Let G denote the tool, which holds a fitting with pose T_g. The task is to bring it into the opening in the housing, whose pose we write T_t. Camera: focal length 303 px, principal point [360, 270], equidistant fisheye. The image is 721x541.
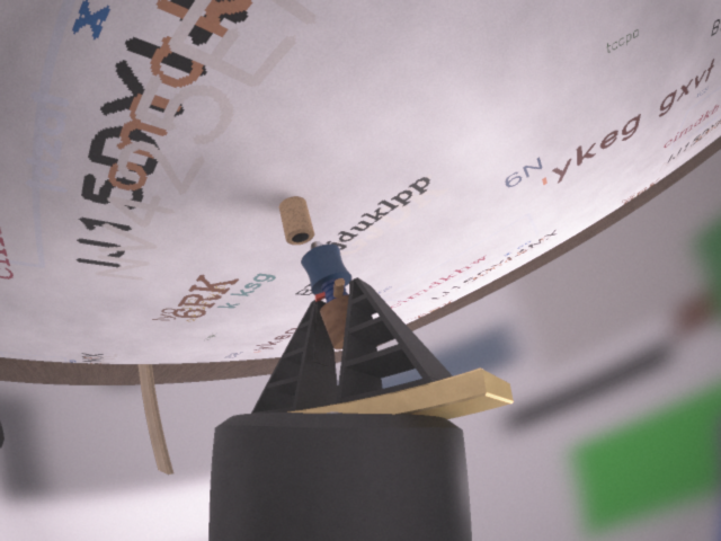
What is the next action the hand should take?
Tilt the fitting's tail end 5 degrees to the left and 5 degrees further from the camera, pivoting on its tip. Move the fitting 6 mm to the left and 5 mm nearer to the camera. Then push it straight in.
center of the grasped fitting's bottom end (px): [315, 244]
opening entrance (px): [300, 237]
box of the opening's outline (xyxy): [291, 232, 309, 242]
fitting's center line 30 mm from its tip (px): [340, 304]
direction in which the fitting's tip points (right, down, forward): [-0.38, -0.82, 0.43]
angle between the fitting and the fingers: 23 degrees
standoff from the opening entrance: 2 mm
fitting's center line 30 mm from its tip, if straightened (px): [333, 308]
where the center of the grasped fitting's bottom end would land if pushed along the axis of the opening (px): [314, 239]
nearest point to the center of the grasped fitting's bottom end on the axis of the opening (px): [301, 242]
